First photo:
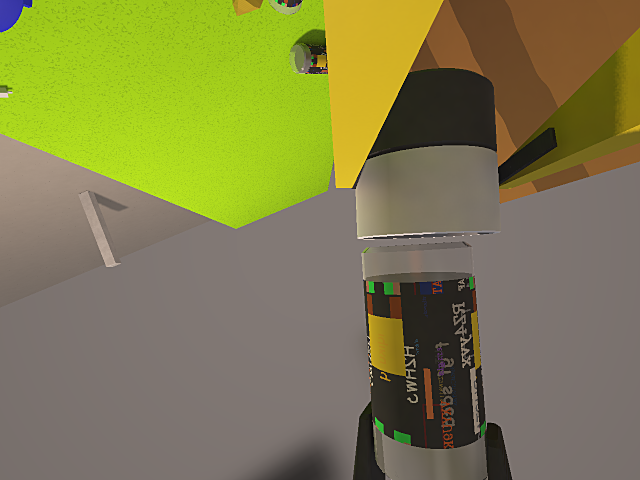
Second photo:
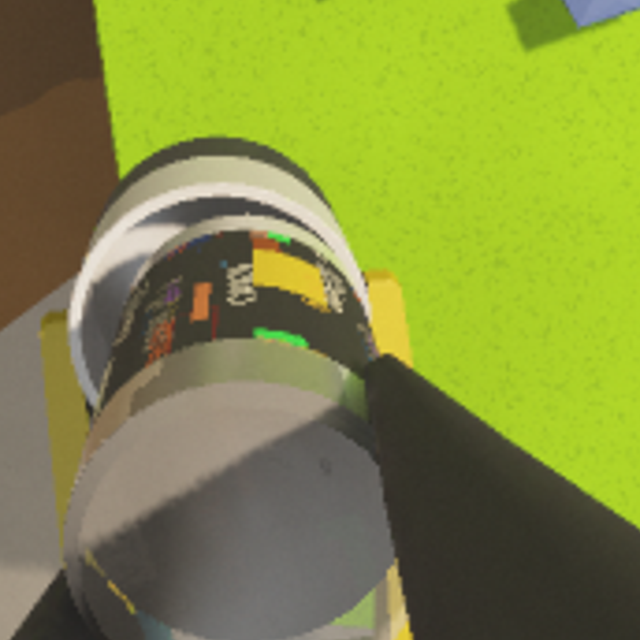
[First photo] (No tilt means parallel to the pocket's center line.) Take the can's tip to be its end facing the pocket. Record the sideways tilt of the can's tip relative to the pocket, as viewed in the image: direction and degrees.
Left, 2°

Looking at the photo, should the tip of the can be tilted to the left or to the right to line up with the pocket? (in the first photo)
To the right.

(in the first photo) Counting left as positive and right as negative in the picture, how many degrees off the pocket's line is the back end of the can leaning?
-2°

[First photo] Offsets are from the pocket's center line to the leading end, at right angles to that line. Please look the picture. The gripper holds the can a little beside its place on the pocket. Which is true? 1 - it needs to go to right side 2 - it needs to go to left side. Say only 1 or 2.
1

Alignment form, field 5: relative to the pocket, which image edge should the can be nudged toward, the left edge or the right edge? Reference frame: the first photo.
Right edge
